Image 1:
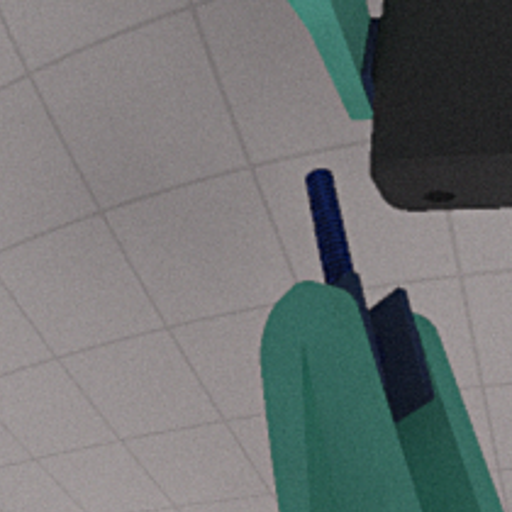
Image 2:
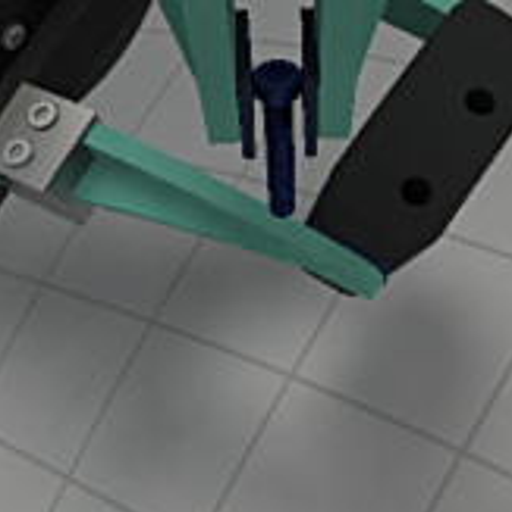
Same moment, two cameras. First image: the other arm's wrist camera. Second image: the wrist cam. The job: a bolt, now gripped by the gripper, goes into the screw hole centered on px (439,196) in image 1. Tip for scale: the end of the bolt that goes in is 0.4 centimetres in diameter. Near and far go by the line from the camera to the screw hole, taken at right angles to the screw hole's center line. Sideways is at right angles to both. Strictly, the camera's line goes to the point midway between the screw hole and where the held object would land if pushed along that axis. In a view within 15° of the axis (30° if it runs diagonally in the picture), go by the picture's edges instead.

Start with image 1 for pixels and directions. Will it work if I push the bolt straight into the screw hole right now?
No. Swing the bolt's rear end 12.3 deg left and 19.6 deg to the far side, pivoting on its tip. Move the bolt 17.2 mm right and 11.8 mm to the far side. Then guide it straight in.

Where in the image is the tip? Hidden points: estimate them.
(318, 176)

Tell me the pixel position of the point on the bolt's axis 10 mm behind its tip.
(329, 230)

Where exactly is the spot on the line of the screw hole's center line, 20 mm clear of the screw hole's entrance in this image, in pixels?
(437, 321)

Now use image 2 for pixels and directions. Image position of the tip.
(282, 208)

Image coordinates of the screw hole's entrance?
(416, 191)

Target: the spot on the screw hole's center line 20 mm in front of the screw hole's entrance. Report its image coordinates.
(448, 159)

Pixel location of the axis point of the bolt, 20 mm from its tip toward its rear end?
(279, 127)

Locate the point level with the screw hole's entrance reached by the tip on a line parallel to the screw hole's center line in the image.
(281, 211)

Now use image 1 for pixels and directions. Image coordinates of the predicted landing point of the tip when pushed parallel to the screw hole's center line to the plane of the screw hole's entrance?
(319, 164)

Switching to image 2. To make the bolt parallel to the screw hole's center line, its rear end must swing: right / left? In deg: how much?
15.8 deg right

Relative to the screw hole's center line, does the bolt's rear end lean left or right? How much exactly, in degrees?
15.8 deg left
